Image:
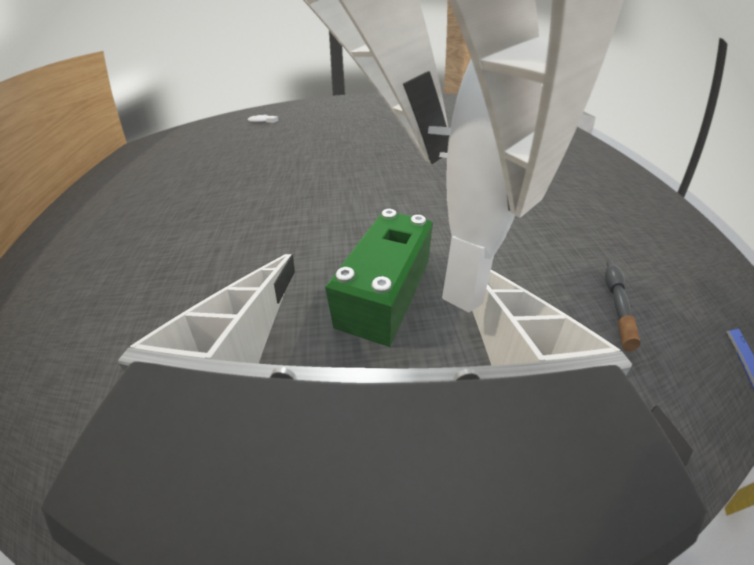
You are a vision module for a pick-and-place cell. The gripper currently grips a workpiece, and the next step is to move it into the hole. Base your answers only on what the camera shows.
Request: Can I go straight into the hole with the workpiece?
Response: Not yet. Swing the workpiece's tail end 17° nearer to the camera, pivoting on its tip. Twist it 27° anticlockwise, as seen from its tail end. Shift the workpiece 24.2 mm to the left and 41.9 mm further from the camera. Then guide it straight in.

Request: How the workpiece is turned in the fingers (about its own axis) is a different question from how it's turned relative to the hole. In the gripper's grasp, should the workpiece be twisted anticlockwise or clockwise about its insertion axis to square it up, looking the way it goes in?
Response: Clockwise

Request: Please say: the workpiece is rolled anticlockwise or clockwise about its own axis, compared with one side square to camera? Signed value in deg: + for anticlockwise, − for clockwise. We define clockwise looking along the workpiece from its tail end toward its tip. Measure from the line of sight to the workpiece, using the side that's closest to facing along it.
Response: -30
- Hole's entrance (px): [397, 235]
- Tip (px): [462, 301]
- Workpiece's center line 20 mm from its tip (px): [475, 234]
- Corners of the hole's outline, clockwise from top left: [389, 228], [411, 233], [406, 243], [382, 238]
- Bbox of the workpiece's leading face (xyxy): [442, 292, 481, 312]
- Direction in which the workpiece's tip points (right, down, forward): [-0.05, 0.89, 0.45]

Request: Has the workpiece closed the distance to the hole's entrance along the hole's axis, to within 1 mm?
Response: No
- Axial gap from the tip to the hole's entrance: 9.5 mm
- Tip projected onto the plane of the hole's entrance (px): [456, 322]
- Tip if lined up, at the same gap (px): [397, 215]
